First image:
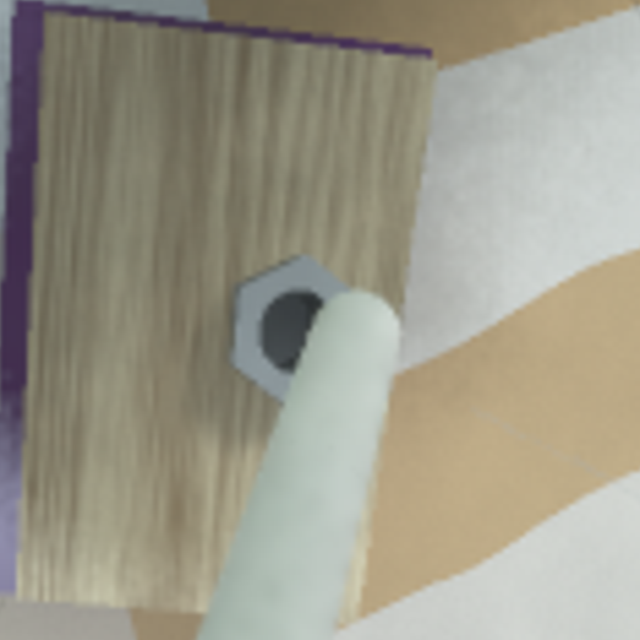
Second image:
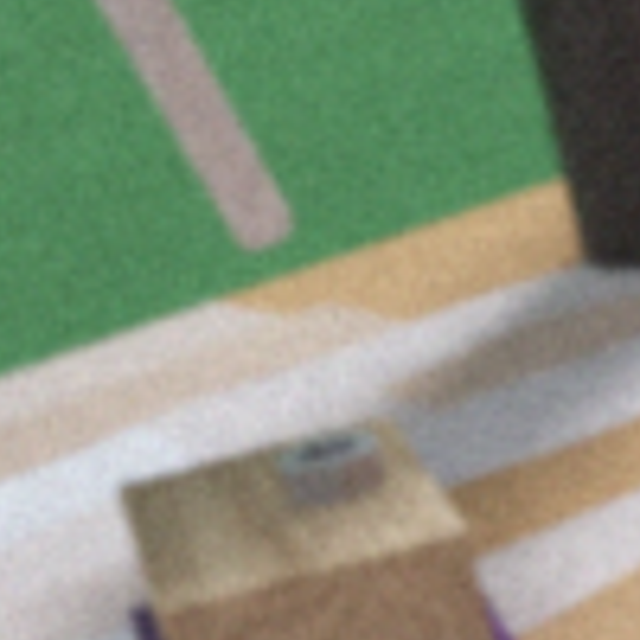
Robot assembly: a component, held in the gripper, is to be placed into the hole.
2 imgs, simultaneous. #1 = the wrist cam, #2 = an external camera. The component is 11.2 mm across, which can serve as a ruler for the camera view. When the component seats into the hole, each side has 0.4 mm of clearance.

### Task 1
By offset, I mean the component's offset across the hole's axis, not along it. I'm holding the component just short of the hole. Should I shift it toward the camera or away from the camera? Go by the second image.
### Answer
I should shift it toward the camera.
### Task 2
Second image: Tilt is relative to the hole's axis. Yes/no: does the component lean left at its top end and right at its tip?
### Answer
yes
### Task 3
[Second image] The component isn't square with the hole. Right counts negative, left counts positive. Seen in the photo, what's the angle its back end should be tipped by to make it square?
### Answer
-13°
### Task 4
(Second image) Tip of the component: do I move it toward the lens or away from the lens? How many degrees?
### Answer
Toward the lens, 18°
